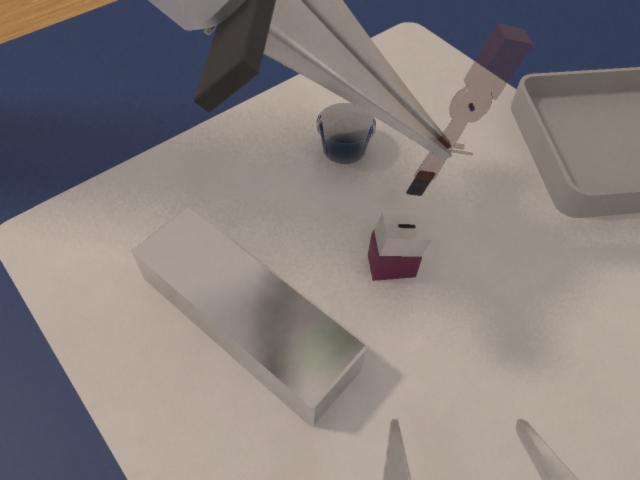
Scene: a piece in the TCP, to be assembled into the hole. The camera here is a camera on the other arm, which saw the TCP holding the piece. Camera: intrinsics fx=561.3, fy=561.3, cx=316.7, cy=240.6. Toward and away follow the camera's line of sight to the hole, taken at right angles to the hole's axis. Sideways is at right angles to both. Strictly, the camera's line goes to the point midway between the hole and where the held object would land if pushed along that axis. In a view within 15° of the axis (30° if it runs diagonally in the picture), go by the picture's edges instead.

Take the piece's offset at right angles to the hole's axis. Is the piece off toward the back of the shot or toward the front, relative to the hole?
Toward the back

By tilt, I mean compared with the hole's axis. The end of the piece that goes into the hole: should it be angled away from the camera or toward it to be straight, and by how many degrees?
Away from the camera, 5°

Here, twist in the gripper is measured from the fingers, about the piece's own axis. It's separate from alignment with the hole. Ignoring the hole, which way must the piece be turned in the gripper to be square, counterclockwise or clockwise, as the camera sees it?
It must be turned clockwise in the gripper.

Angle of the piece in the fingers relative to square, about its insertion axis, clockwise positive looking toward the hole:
-11°

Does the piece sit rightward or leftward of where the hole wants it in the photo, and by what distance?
Leftward, 4 mm

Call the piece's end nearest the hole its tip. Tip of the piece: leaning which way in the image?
Left

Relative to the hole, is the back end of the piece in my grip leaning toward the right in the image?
Yes

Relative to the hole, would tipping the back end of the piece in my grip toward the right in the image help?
No
